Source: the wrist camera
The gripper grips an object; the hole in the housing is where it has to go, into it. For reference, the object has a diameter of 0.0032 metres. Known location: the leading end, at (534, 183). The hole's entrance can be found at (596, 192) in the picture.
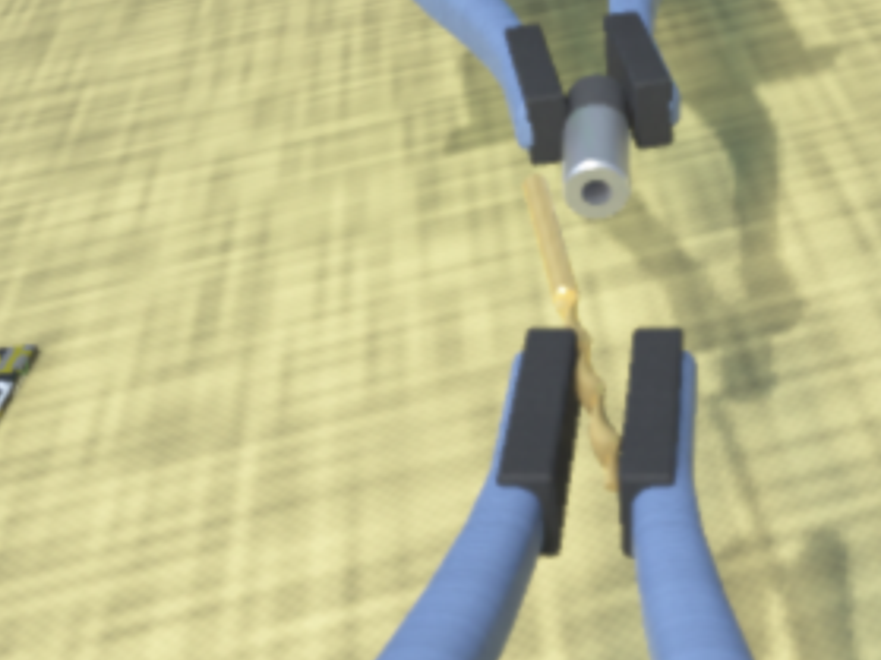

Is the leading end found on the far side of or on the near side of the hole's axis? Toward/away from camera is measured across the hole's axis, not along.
near side
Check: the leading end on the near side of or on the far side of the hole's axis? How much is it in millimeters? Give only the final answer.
near side, 1.5 mm
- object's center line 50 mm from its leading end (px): (610, 457)
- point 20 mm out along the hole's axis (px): (595, 288)
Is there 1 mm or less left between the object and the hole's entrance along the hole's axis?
yes
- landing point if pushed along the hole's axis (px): (534, 181)
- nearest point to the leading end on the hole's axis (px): (596, 194)
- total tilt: 11°
